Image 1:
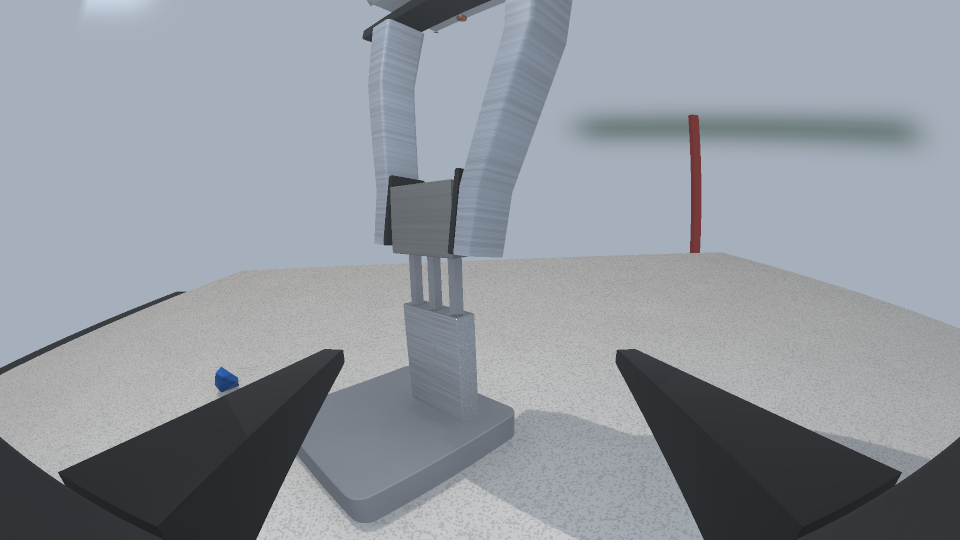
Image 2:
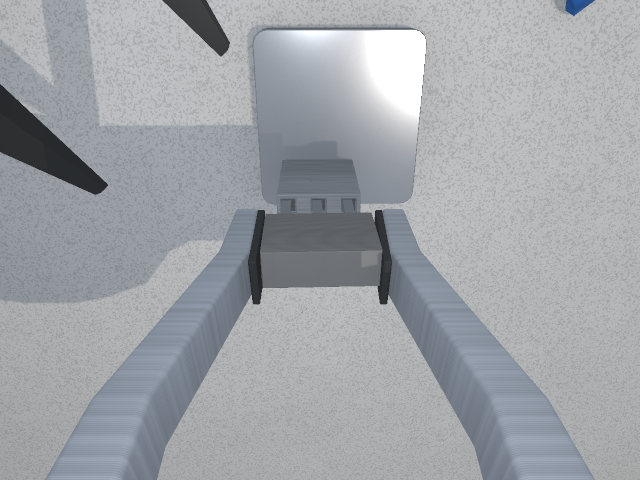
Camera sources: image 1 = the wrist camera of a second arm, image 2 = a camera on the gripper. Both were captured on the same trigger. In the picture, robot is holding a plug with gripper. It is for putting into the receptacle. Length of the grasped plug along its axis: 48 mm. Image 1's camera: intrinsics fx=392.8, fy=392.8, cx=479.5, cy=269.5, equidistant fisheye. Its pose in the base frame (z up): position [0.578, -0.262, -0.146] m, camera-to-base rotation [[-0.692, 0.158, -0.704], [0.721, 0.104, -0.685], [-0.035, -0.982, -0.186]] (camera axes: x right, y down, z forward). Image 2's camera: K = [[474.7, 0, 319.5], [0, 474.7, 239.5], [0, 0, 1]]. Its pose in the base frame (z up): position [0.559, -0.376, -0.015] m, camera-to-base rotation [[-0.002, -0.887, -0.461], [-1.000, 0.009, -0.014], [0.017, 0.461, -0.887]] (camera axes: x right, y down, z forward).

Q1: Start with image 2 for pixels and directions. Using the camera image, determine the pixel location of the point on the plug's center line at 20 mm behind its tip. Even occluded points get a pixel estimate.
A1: (318, 227)

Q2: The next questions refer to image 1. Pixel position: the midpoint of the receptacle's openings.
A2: (436, 308)

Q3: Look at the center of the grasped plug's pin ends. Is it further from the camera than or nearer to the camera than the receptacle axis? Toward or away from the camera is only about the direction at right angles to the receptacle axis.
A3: nearer

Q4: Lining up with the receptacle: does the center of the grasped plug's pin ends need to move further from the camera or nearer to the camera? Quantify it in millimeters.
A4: 1.2 mm further

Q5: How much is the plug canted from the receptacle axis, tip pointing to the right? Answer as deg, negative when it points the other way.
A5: -1

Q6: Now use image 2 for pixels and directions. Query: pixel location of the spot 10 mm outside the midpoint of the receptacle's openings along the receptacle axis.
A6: (319, 216)

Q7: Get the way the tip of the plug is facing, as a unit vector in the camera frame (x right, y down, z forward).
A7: [-0.04, -0.49, 0.87]

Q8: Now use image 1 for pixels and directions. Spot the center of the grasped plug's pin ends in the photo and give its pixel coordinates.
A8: (436, 307)

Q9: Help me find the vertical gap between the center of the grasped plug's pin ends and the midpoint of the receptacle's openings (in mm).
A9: 0.5

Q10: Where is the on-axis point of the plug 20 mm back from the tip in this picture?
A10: (433, 257)

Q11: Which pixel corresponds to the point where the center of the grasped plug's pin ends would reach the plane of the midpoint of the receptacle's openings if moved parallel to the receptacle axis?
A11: (436, 309)

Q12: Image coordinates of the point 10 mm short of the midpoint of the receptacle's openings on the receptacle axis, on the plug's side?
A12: (435, 283)

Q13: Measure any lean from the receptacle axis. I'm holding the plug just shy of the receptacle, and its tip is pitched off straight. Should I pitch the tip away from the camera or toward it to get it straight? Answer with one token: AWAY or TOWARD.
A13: AWAY

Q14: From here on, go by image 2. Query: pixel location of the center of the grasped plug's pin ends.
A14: (316, 204)

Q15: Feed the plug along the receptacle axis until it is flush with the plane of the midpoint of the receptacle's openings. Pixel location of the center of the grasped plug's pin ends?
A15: (316, 203)

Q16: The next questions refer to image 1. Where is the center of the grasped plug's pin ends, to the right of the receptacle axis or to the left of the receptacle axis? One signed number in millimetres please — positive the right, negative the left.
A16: -0.2

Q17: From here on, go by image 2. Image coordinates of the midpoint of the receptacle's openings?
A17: (318, 205)

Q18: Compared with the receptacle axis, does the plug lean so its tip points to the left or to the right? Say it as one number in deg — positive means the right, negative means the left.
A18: -1
